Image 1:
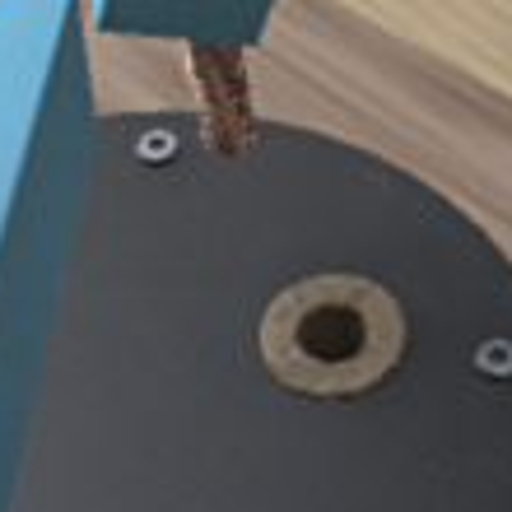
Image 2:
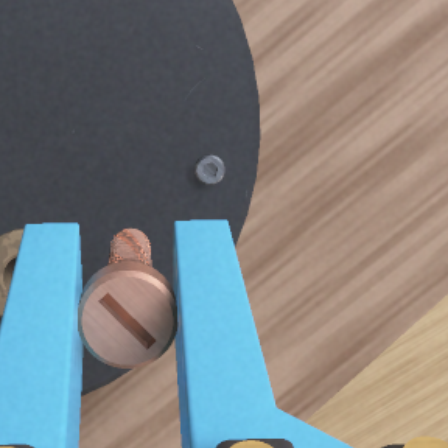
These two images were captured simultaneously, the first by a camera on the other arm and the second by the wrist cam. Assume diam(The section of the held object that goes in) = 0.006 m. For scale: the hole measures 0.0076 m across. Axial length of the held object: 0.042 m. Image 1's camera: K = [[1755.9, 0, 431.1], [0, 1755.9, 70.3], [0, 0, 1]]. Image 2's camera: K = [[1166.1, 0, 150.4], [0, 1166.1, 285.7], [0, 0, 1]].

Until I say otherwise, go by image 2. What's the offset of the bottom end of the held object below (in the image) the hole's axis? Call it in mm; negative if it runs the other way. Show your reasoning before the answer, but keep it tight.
Tip at (130, 247), hole at (26, 278)
Gap along the axis ≈ 14.7 mm
Pushed straight in, it lands at (130, 225)
Its miss has a component of 53.1 px toward the top of the picture
Scale that way ≈ 6.08 px/mm
Offset = 53.1 / 6.08 = 8.7 mm
So: -8.7
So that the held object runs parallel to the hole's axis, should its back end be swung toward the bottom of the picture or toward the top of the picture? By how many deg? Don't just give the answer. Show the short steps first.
Tip at (130, 247)
30 mm back along its center line: (128, 295)
If it were straight, that would be at (130, 306)
The difference has a component of 10.6 px toward the top of the picture
At about 7.89 px/mm, that's 10.6 / 7.89 = 1.3 mm
Its back end leans asin(1.3 / 30) = 2° that way, so its tip points toward the bottom of the picture
So: Down, 2°
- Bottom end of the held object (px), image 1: (230, 137)
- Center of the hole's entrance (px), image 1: (333, 332)
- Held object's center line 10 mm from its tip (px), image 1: (218, 76)
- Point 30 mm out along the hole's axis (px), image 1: (322, 156)
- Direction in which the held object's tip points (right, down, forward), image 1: [0.04, 0.66, 0.75]
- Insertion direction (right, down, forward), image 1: [-0.01, 0.67, 0.74]
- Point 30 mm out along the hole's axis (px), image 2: (7, 337)
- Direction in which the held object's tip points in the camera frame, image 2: [-0.01, -0.23, 0.97]
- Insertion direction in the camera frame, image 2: [-0.02, -0.27, 0.96]
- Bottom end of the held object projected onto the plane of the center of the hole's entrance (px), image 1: (240, 220)
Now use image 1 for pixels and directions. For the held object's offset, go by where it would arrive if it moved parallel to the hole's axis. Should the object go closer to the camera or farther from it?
Closer
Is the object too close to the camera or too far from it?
Too far
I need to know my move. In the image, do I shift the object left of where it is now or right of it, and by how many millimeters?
Right of it, 9.1 mm
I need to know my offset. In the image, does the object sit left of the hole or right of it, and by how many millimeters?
Left of it, 9.1 mm
